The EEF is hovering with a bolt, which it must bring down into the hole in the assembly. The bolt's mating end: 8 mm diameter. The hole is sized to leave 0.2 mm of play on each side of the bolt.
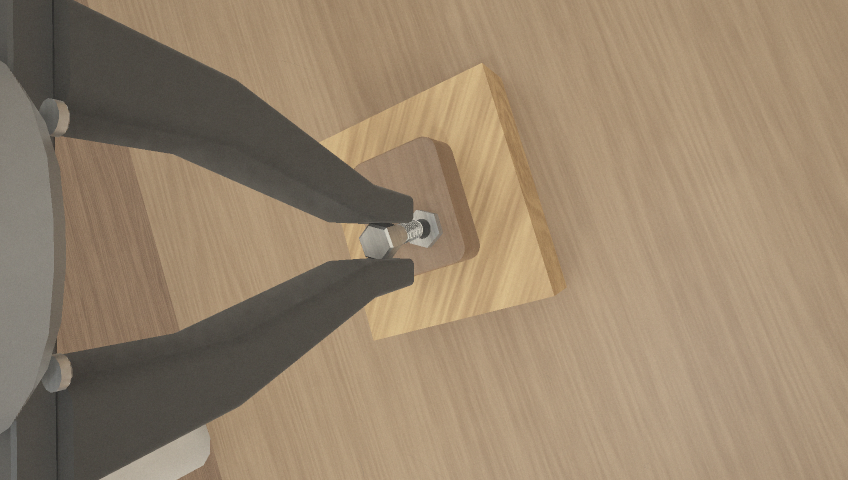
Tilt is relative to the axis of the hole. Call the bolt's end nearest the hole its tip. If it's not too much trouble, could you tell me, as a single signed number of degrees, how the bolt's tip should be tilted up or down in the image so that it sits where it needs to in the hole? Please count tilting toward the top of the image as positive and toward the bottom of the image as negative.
-7°
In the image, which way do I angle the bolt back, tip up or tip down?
Tip down
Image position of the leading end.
(414, 229)
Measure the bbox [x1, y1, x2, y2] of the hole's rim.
[412, 218, 430, 238]
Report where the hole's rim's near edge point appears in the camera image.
(430, 228)
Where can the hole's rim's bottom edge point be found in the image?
(422, 238)
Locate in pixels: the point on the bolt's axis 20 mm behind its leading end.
(389, 237)
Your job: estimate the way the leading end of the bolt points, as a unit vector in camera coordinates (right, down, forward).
[0.43, -0.17, 0.88]
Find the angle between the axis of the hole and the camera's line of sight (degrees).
27
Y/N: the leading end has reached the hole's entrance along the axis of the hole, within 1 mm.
No
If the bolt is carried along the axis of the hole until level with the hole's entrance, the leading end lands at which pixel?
(421, 228)
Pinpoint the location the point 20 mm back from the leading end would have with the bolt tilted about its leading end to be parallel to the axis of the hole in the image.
(389, 230)
